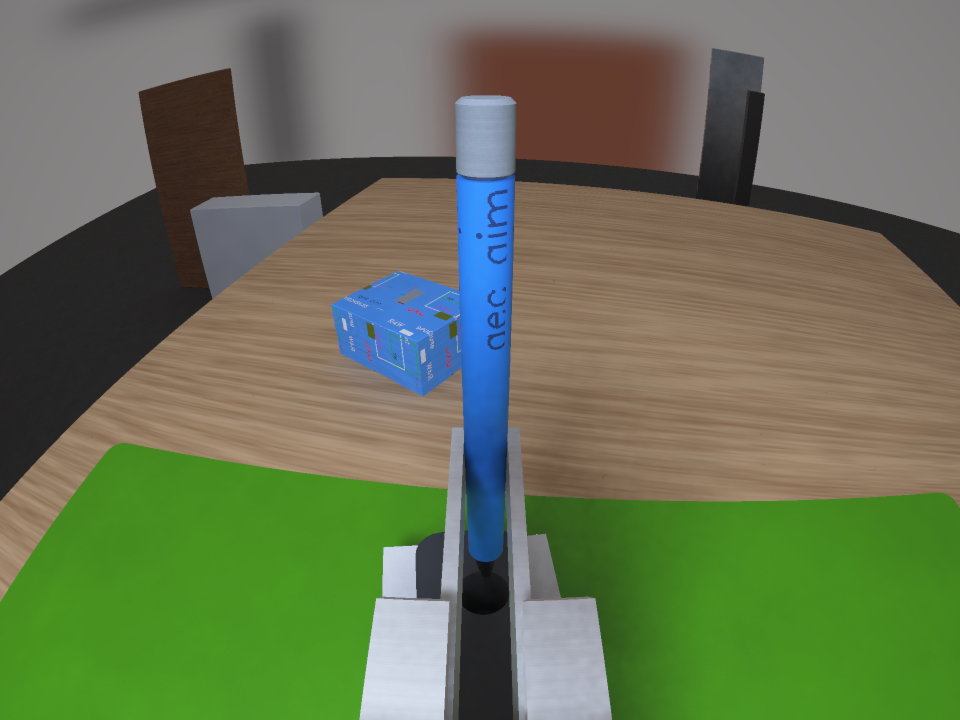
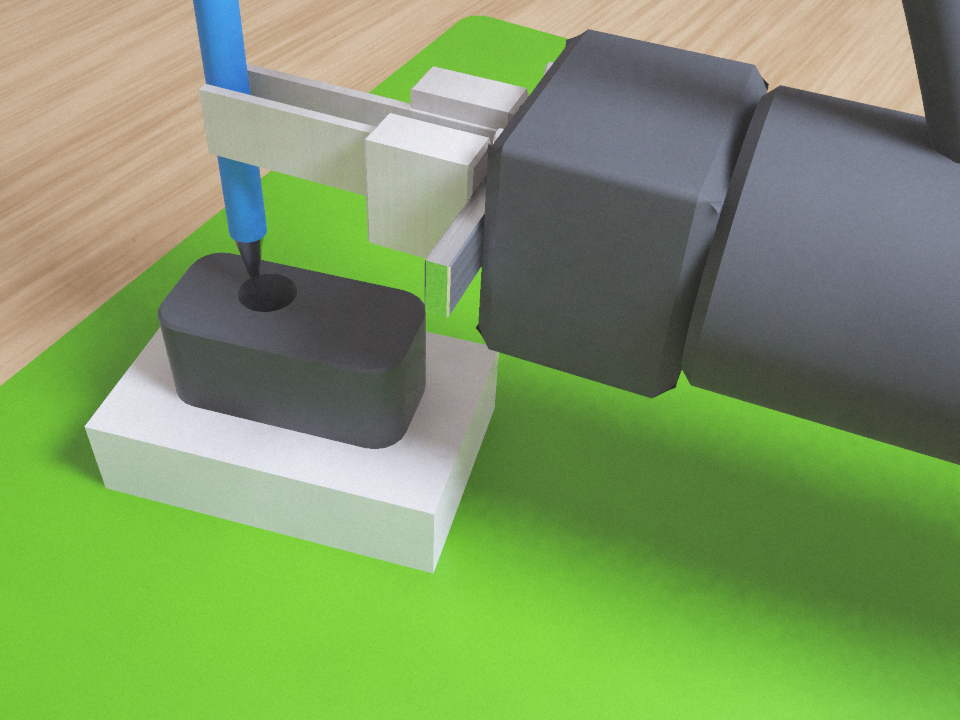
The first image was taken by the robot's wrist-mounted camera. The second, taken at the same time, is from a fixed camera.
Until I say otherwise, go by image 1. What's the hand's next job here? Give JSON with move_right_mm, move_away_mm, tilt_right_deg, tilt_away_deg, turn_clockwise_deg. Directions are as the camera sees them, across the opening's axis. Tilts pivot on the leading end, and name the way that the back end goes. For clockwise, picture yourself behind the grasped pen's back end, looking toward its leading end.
{"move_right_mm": -0.9, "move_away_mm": -4.4, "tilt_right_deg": -1, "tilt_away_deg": 0, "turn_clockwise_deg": 0}
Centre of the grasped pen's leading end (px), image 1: [485, 581]
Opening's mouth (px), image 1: [483, 592]
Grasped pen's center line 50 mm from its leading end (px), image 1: [485, 488]
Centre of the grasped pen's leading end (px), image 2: [255, 286]
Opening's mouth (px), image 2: [267, 292]
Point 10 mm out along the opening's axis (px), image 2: [263, 267]
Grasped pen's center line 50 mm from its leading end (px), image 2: [236, 144]
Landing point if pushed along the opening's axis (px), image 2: [256, 287]
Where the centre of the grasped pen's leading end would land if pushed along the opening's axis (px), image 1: [485, 581]

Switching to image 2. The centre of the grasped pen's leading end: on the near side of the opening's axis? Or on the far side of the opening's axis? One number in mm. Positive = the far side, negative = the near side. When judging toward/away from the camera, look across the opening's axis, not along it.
3.2

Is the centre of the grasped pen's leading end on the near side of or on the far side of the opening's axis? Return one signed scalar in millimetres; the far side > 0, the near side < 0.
3.2
